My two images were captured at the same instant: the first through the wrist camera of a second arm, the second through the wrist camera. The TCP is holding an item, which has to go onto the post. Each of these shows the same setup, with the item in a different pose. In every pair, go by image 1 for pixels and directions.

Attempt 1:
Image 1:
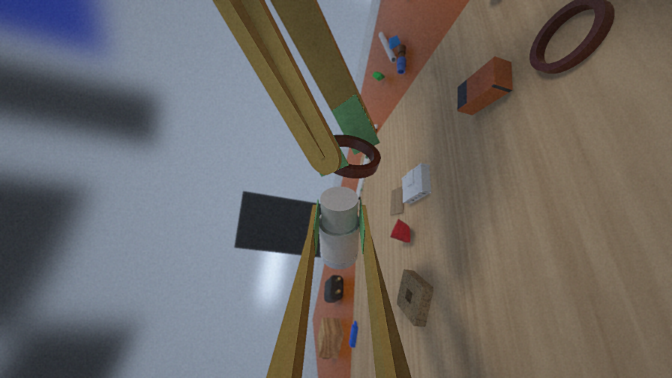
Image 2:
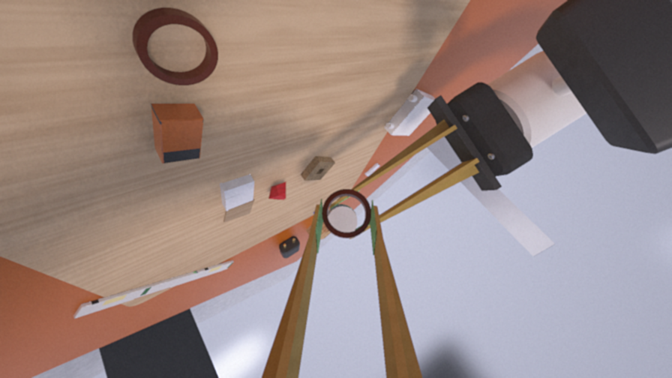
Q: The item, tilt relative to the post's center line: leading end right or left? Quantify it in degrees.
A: left, 11°

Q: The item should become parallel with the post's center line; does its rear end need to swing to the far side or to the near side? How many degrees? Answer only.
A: far side, 3°

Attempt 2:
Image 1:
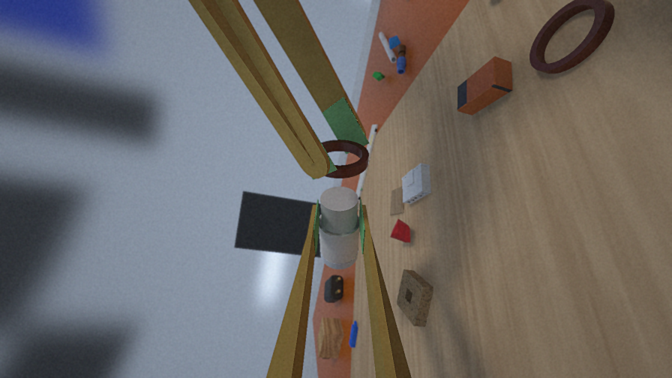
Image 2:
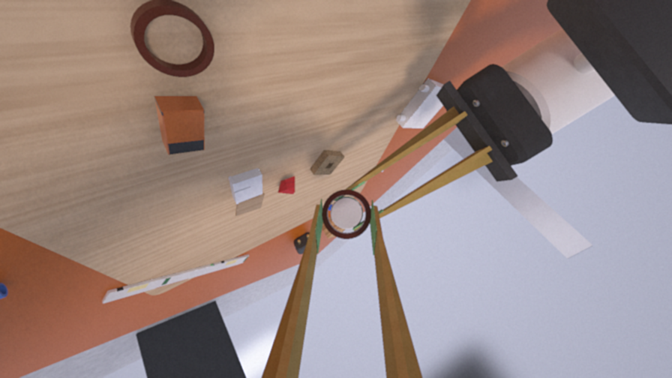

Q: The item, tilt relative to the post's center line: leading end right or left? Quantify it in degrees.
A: 0°

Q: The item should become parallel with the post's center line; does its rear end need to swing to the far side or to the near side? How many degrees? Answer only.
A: 0°

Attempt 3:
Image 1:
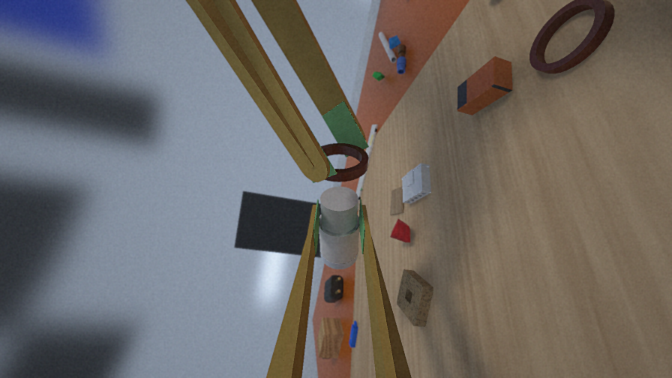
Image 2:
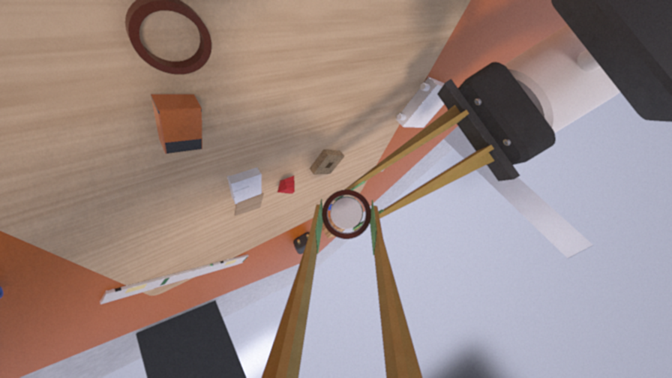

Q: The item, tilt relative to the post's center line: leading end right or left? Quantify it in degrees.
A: 0°

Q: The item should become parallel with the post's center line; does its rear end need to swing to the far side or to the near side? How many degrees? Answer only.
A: 0°

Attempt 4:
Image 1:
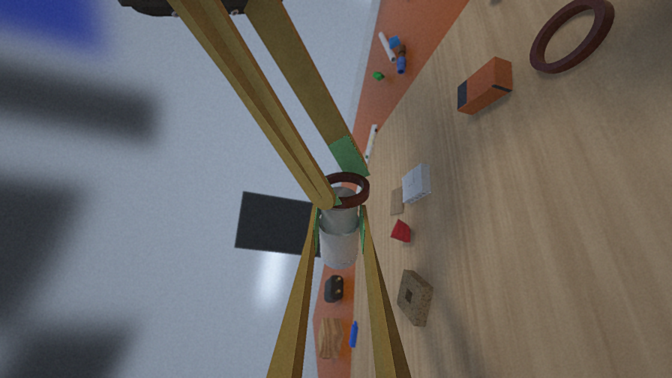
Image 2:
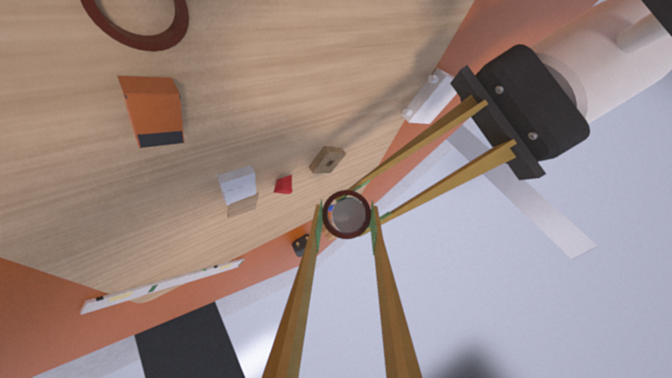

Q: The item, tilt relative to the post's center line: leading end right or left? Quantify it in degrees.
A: right, 2°

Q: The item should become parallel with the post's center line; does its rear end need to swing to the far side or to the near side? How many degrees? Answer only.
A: near side, 4°

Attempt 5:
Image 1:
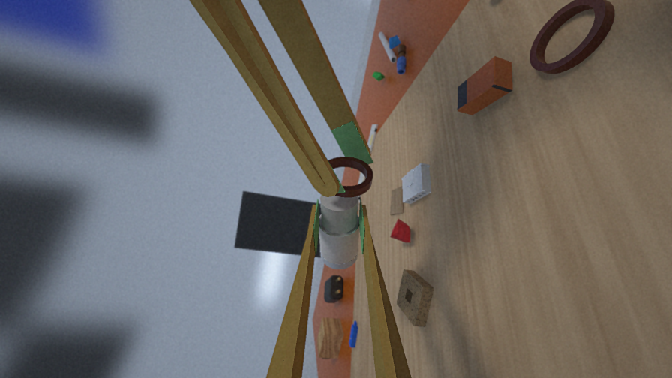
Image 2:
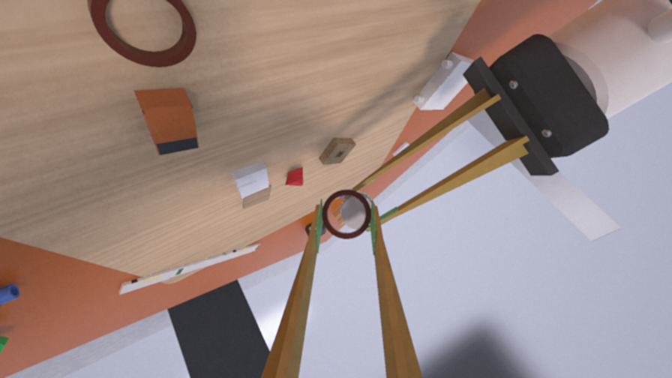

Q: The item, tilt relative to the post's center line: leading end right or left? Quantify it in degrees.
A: left, 3°

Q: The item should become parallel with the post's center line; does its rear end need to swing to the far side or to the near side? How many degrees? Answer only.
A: far side, 5°

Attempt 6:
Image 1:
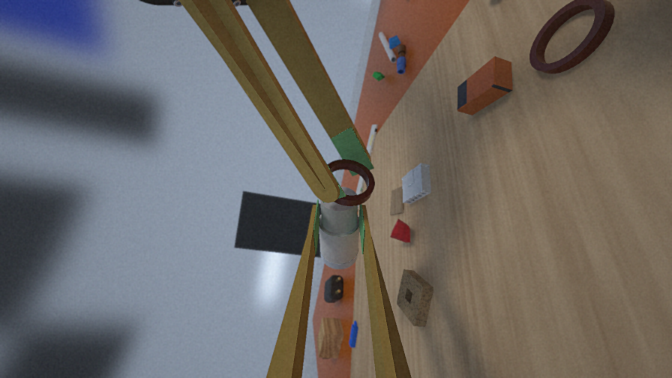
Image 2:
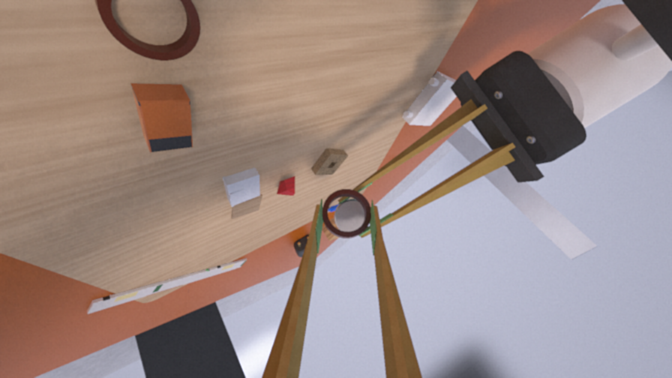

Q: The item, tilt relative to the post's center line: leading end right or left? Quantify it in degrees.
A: left, 10°

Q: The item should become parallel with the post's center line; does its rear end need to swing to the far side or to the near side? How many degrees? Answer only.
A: far side, 13°
